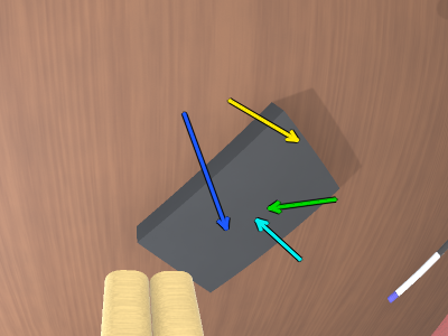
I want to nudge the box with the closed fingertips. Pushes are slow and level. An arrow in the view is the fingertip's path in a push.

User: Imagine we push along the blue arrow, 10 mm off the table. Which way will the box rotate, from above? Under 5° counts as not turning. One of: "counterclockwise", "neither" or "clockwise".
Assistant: counterclockwise

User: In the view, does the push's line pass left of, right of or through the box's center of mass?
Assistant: Left of it

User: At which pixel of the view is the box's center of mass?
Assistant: (241, 209)

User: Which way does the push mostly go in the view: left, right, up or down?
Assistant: down

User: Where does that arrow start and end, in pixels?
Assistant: From (184, 113) to (226, 228)
